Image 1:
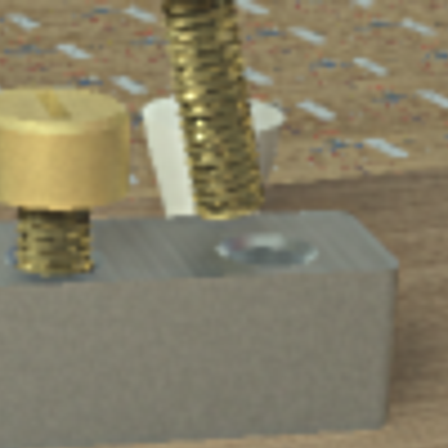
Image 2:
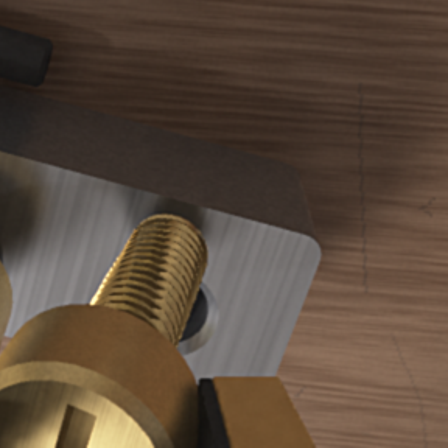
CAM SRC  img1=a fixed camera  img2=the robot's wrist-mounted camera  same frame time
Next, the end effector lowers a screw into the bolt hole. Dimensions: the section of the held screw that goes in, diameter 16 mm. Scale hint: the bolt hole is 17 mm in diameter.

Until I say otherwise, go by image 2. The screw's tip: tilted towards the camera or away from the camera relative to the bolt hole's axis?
Away
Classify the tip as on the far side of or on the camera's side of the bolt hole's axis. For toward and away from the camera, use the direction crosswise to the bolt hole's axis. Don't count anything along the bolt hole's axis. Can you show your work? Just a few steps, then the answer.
Image 2: tip at (169, 249), bolt hole at (166, 313)
Image 1: tip at (229, 206), bolt hole at (267, 250)
Let g be the gap along the axis, d the offset away from image 2's camera, and s the offset to the right in image 2
s ≈ -0.1 mm
In image 2 it looks -12.0 mm out along the axis: 0.55 g + 0.83 d = -12.0
In image 1 it looks 8.4 mm out along the axis: 0.96 g - 0.26 d + 0.15 s = 8.4
Solving: g = 4.1 mm, d = -17.2 mm
So: Camera's side
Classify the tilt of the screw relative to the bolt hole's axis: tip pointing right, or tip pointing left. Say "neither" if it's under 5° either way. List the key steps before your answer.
Tip at (169, 249)
50 mm back along its center line: (93, 409)
If it were straight, that would be at (161, 428)
The difference has a component of 69.1 px left
At about 7.1 px/mm, that's 69.1 / 7.1 = 9.7 mm
Its rear end leans asin(9.7 / 50) = 11° that way, so its tip points right
So: Right
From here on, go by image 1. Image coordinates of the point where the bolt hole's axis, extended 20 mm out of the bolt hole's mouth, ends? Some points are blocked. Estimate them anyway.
(271, 151)
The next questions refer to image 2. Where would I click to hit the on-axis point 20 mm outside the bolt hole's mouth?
(164, 376)
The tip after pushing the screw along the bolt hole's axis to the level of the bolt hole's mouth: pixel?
(169, 239)
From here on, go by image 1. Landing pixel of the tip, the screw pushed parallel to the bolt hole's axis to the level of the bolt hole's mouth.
(229, 226)
